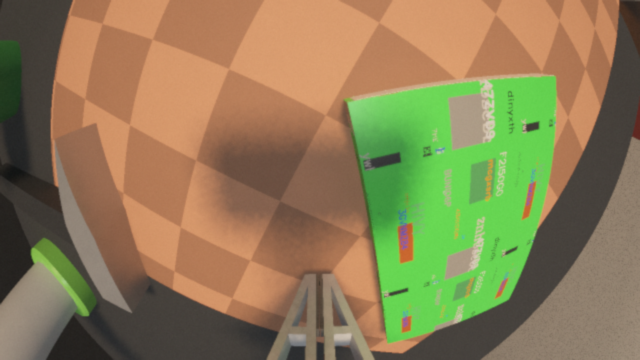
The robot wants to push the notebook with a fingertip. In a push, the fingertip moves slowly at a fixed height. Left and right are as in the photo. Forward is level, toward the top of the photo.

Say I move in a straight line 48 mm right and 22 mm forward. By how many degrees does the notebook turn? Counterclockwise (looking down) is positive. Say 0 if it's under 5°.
-12
